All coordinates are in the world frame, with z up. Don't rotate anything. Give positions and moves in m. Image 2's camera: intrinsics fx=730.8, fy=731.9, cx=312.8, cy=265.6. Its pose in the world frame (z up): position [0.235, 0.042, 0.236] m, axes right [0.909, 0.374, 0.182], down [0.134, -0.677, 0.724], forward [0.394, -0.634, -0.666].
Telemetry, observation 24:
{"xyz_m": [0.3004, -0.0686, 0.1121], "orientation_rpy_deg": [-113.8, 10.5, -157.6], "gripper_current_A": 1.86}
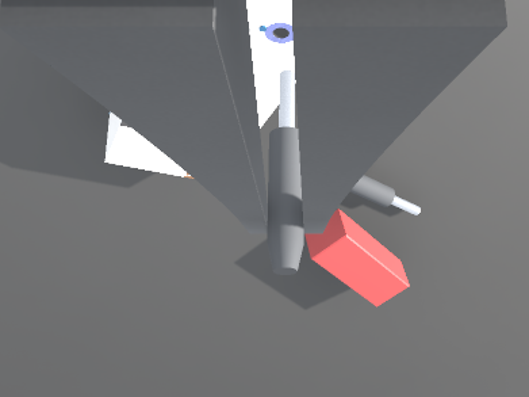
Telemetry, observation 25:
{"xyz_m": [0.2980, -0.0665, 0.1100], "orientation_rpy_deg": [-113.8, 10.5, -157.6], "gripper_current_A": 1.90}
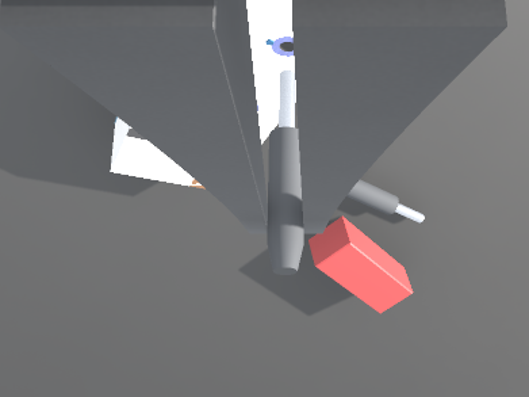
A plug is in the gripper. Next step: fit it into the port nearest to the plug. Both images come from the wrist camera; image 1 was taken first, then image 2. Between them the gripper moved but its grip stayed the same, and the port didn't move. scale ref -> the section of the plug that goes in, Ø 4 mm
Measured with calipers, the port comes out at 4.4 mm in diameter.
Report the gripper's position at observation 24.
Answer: [0.3004, -0.0686, 0.1121]

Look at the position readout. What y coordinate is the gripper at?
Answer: -0.0665 m

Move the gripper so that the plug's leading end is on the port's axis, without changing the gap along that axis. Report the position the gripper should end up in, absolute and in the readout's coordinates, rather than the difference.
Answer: [0.2980, -0.0665, 0.1100]
